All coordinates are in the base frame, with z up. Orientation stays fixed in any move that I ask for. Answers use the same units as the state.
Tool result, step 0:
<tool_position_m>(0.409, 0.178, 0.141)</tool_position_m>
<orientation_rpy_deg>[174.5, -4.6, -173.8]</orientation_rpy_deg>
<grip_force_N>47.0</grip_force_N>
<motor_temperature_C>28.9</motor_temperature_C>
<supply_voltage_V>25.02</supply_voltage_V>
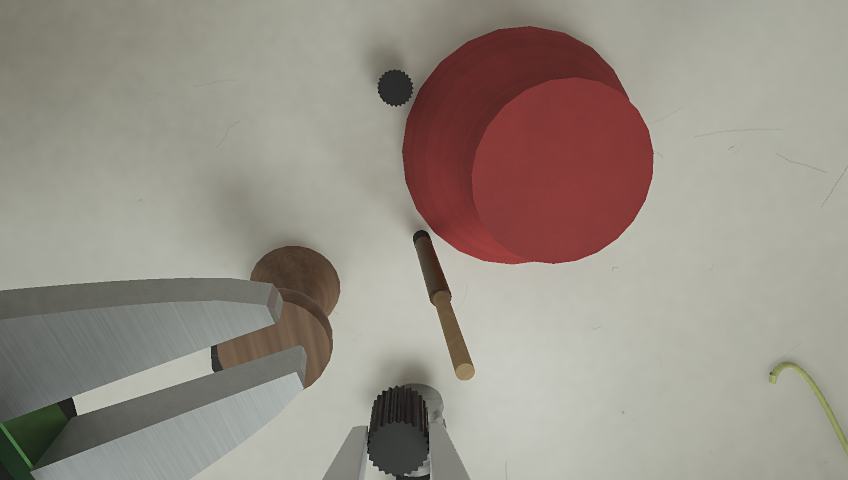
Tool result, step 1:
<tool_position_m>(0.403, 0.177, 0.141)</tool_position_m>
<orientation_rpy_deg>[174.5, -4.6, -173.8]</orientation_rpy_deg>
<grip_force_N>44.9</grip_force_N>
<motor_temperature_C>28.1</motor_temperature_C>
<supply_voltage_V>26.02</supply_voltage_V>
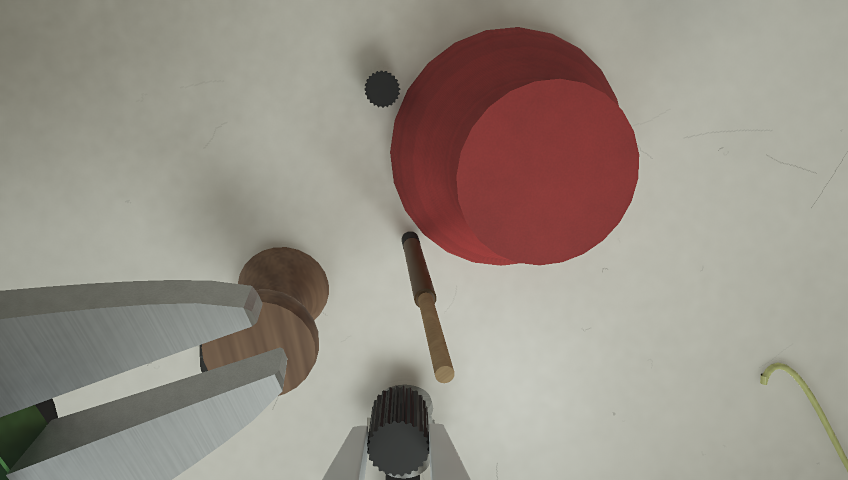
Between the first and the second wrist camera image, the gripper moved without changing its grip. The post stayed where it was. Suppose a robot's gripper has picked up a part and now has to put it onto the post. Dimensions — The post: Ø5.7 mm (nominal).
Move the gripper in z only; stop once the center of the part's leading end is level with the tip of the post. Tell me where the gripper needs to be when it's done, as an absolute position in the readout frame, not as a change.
(0.403, 0.177, 0.138)
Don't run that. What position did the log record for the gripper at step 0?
(0.409, 0.178, 0.141)
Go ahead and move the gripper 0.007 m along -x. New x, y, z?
(0.396, 0.177, 0.141)
